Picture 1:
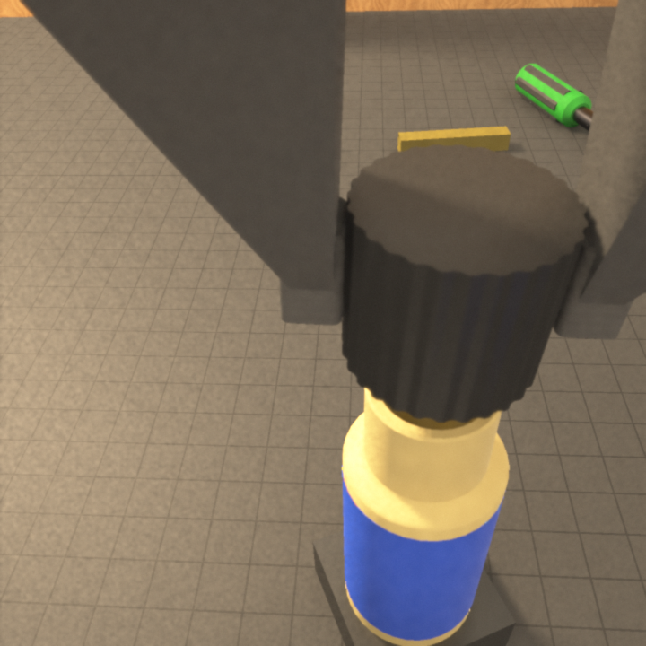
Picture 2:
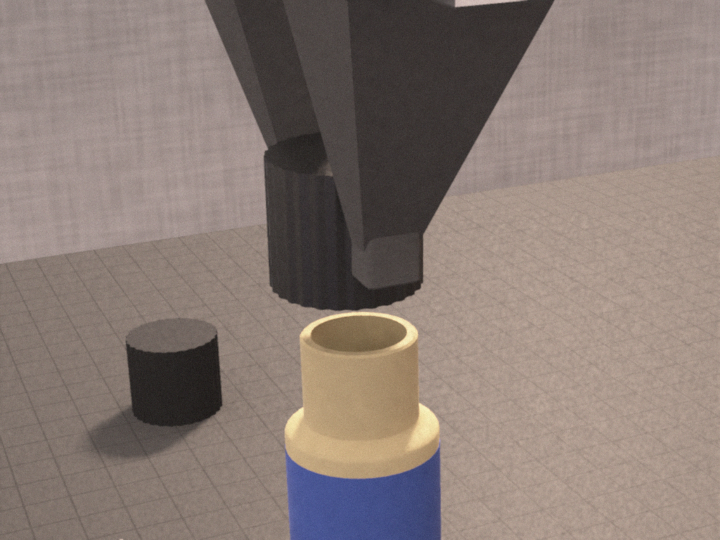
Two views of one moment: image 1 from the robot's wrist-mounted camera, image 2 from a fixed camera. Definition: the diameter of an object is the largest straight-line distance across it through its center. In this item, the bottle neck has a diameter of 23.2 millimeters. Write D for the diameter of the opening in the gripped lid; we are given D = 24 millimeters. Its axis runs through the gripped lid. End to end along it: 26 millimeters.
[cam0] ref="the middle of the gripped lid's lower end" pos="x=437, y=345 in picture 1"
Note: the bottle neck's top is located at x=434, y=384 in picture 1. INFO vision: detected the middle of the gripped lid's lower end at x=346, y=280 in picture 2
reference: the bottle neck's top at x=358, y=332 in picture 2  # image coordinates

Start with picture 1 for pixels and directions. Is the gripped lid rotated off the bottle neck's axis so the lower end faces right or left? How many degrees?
left, 2°

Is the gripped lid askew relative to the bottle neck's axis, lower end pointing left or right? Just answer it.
left

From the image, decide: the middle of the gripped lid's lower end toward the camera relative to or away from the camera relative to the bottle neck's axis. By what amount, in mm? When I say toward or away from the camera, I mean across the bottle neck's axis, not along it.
toward, 2 mm

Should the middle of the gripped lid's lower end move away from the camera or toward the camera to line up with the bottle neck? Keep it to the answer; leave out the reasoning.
away

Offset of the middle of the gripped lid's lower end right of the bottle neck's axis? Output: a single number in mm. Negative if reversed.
0

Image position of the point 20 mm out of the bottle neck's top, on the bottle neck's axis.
x=445, y=293

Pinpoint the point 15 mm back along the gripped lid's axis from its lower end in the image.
x=452, y=268

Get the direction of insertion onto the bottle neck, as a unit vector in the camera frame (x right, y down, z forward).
[0.03, 0.73, 0.68]

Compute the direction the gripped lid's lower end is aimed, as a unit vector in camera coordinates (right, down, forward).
[-0.01, 0.73, 0.69]

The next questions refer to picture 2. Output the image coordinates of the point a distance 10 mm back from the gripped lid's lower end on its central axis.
x=345, y=231

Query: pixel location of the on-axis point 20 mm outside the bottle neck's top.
x=355, y=235

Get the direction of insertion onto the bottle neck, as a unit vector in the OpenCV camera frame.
[0.03, 0.94, 0.33]

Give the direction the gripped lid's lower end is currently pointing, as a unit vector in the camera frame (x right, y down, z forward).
[0.02, 0.93, 0.36]

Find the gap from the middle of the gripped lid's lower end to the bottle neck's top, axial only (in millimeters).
11 mm

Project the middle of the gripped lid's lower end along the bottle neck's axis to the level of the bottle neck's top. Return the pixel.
x=348, y=333

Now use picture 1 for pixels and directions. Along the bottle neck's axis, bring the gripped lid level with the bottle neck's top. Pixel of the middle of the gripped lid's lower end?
x=431, y=393

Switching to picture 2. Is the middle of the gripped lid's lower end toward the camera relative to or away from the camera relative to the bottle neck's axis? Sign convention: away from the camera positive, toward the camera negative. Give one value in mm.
0
